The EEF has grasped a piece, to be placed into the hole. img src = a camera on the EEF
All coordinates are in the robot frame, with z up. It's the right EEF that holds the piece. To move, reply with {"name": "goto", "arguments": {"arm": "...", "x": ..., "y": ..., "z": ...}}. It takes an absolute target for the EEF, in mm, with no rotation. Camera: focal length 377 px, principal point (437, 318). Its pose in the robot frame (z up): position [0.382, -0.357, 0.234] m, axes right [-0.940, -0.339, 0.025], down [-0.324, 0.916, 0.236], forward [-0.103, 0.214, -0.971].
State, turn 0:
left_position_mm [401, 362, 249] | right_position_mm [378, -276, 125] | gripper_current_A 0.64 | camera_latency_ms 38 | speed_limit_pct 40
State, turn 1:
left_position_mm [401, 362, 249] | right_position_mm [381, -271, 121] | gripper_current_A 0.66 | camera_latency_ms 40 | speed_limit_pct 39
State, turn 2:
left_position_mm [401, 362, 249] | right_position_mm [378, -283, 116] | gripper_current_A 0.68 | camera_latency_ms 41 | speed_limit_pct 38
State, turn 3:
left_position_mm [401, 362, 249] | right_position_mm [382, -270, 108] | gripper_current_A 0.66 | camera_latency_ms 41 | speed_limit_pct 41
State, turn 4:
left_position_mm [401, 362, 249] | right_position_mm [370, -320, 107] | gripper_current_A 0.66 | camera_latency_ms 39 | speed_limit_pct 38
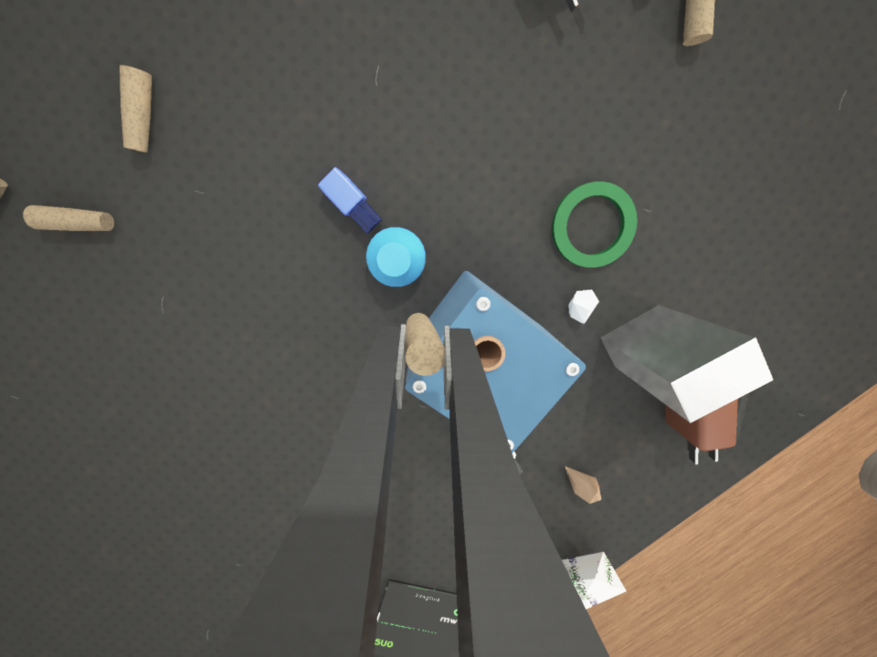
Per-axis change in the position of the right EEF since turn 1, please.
[-11, -49, -14]
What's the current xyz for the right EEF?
[370, -320, 107]
